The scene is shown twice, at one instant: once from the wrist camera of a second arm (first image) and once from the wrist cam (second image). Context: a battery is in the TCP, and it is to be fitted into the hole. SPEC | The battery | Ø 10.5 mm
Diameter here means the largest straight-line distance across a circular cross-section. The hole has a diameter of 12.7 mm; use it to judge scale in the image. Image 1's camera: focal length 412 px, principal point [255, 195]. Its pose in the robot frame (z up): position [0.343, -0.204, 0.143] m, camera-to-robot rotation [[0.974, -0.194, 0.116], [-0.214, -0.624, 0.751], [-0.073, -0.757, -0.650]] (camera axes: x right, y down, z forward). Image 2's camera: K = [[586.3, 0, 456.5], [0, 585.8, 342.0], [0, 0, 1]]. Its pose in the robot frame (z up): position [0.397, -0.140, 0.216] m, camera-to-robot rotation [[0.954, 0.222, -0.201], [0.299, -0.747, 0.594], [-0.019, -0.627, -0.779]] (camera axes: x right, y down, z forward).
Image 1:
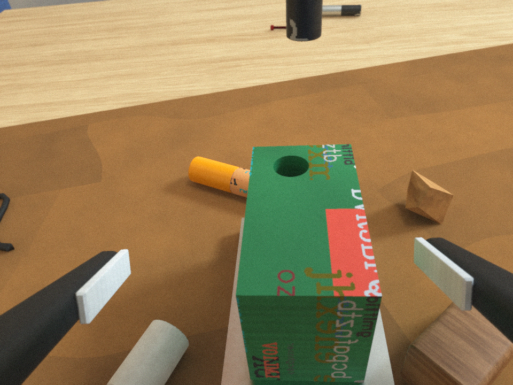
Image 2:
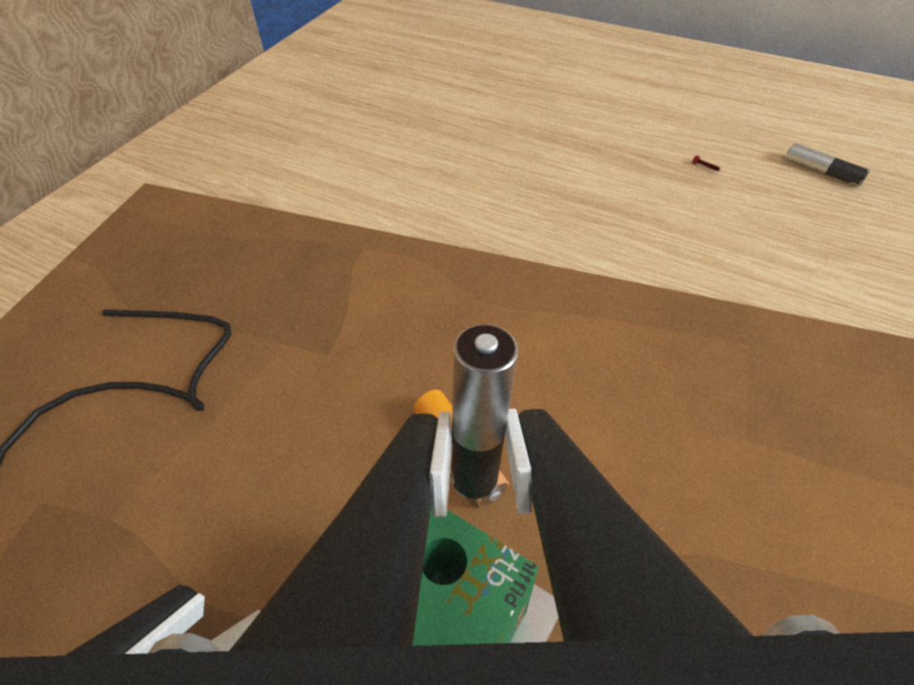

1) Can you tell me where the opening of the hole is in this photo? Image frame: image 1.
[291, 165]

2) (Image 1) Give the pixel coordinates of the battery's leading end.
[303, 36]

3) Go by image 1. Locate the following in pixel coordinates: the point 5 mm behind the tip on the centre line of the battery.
[303, 19]

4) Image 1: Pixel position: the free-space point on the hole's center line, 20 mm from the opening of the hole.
[289, 115]

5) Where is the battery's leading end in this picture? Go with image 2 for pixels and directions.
[474, 477]

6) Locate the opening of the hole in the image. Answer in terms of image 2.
[443, 561]

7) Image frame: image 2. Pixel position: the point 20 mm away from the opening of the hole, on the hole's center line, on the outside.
[441, 533]

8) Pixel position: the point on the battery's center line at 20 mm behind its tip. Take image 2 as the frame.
[478, 427]

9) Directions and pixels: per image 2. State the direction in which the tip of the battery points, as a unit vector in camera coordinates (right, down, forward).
[-0.02, 0.66, 0.75]

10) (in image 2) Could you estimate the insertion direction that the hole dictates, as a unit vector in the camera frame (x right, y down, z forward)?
[0.02, 0.63, 0.78]

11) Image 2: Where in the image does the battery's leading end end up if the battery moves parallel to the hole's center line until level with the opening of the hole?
[473, 546]

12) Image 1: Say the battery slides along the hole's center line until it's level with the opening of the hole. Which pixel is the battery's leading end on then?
[303, 153]

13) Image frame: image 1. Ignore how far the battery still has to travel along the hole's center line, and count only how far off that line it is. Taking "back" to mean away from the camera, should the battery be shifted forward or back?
forward

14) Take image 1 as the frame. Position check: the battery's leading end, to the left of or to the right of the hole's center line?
right

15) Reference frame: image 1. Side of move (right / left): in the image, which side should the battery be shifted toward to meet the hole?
Left

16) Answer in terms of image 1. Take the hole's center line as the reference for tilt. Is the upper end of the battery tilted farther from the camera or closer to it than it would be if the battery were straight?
farther

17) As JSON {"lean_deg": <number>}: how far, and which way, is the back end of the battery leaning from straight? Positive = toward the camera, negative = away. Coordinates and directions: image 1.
{"lean_deg": -3}
